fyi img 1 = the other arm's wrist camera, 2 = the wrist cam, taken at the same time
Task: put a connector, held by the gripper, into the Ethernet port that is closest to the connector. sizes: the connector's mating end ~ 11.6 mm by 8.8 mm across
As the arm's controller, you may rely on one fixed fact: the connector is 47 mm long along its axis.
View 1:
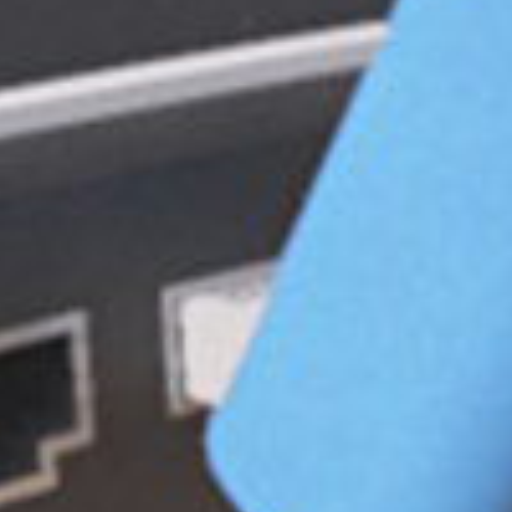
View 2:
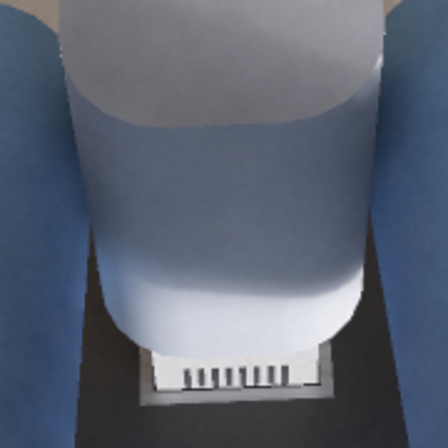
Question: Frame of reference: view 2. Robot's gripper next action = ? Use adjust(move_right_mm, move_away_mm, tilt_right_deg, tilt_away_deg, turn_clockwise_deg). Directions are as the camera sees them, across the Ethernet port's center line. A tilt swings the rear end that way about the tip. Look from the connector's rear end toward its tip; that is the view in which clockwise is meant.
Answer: adjust(0.0, 0.2, 0, 0, 0)
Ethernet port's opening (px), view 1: (245, 331)
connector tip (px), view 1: (247, 329)
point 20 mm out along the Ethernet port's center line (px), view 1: (449, 389)
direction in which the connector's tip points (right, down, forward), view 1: [-0.63, -0.27, 0.73]
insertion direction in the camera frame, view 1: [-0.63, -0.27, 0.73]
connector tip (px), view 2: (234, 345)
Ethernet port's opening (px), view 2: (234, 343)
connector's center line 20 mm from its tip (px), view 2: (229, 225)
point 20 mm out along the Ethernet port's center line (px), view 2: (228, 224)
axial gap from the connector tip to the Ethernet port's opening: 0 mm
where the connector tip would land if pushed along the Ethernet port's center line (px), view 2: (234, 346)
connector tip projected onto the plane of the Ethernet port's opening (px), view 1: (245, 328)
